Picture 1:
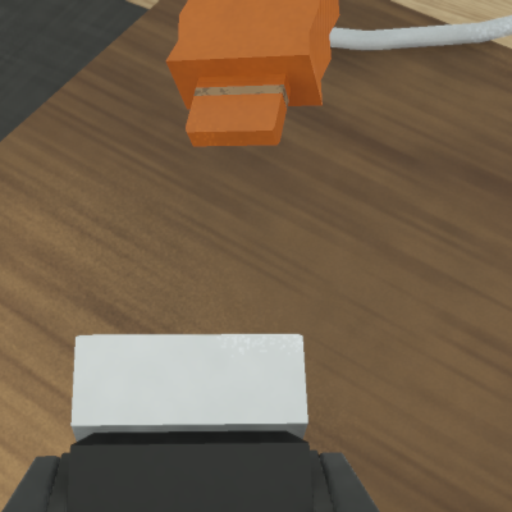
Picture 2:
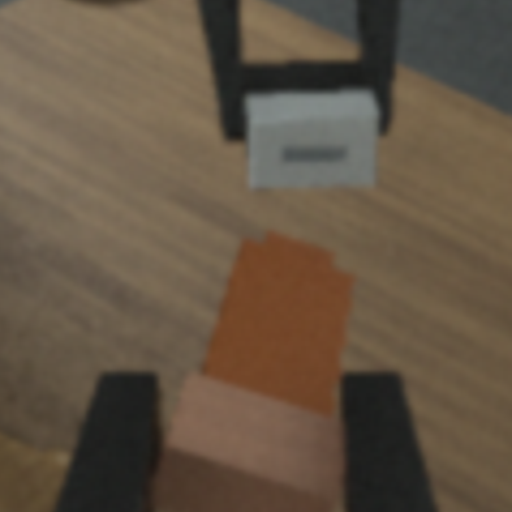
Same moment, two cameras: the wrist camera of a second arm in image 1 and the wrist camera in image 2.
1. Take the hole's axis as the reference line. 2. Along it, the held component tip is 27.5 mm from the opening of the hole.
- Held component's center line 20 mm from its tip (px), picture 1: [262, 8]
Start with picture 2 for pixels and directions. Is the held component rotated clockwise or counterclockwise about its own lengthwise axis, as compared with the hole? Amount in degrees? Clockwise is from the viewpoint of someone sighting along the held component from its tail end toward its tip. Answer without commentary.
Clockwise, 17 degrees
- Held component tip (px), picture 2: [299, 247]
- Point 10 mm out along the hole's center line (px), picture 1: [189, 274]
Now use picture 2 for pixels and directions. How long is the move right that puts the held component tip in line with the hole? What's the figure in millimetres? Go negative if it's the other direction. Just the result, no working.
4.8
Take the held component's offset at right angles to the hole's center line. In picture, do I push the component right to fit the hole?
Yes
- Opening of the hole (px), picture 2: [313, 154]
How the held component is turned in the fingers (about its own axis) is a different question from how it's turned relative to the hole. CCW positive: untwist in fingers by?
+18°
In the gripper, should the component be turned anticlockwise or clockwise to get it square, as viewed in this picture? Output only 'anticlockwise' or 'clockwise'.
anticlockwise
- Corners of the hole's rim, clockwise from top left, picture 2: [281, 148], [346, 146], [345, 160], [281, 163]
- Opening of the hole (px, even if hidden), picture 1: [190, 361]
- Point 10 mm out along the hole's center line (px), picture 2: [319, 185]
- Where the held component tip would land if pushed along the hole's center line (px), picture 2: [284, 155]
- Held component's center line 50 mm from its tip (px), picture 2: [245, 480]
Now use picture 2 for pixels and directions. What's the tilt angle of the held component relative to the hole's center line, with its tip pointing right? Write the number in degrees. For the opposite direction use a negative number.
12
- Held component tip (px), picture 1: [231, 138]
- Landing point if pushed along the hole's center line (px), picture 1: [238, 361]
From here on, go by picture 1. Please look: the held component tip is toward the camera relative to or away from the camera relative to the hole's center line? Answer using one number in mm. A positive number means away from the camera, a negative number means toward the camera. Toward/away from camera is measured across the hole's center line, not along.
0.2
